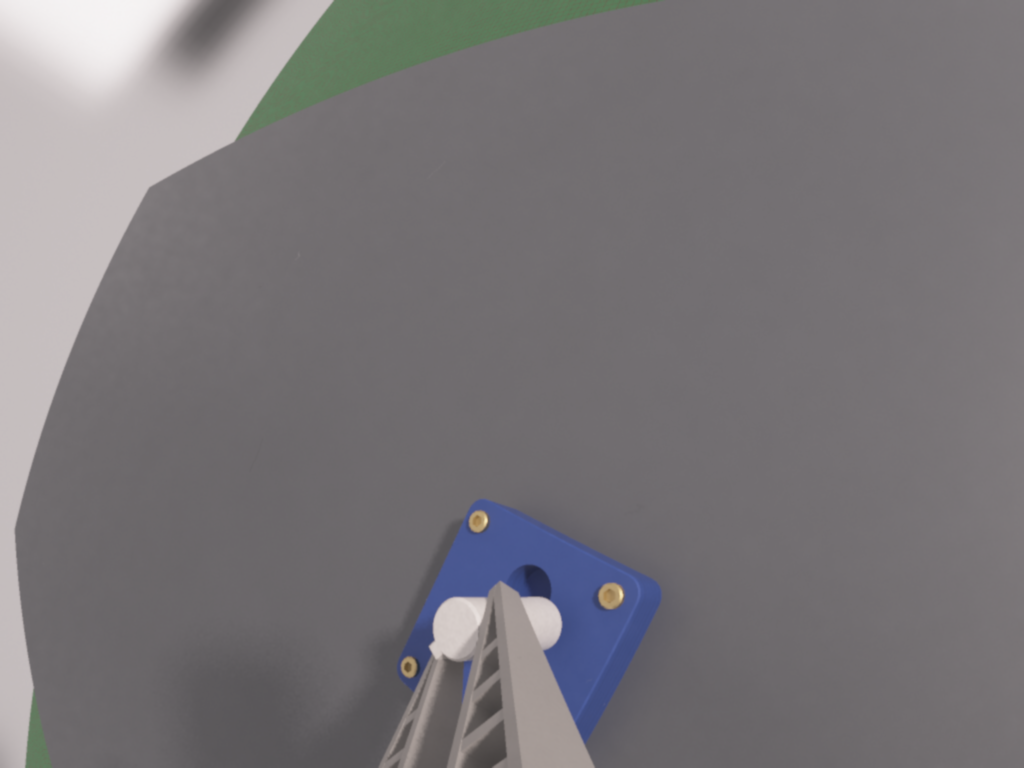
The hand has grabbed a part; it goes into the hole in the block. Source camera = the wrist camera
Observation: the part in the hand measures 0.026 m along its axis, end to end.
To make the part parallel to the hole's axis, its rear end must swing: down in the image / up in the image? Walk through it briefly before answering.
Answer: Tip at (539, 623)
20 mm back along its center line: (476, 628)
If it were straight, that would be at (479, 621)
The difference has a component of 7.8 px down in the image
At about 5.43 px/mm, that's 7.8 / 5.43 = 1.4 mm
Its rear end leans asin(1.4 / 20) = 4° that way, so its tip points up in the image
Final answer: up

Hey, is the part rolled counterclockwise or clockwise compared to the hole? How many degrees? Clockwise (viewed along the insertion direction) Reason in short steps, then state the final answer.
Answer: Across its tip, its midline runs from (526, 604) to (552, 643)
Matched to the hole, that would run from (521, 612) to (558, 635)
So it's rolled about 23° clockwise
Final answer: clockwise, 23°

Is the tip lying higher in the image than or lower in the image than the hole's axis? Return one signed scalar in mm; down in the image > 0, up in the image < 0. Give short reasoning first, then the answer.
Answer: Tip at (539, 623), hole at (527, 591)
Gap along the axis ≈ 4.0 mm
Pushed straight in, it lands at (549, 624)
Its miss has a component of 31.0 px down in the image
Scale that way ≈ 4.53 px/mm
Offset = 31.0 / 4.53 = 6.8 mm
Final answer: 6.8

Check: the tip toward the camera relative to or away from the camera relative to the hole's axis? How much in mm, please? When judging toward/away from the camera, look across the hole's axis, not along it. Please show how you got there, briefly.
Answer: Tip at (539, 623), hole at (527, 591)
Gap along the axis ≈ 4.0 mm
Pushed straight in, it lands at (549, 624)
Its miss has a component of 24.6 px toward the camera
Scale that way ≈ 3.93 px/mm
Offset = 24.6 / 3.93 = 6.3 mm
Final answer: toward, 6.3 mm

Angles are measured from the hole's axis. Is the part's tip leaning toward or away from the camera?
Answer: It's leaning toward the camera.

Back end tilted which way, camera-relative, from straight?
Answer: Away from the camera.
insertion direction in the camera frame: [0.57, 0.36, 0.74]
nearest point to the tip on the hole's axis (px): (517, 590)
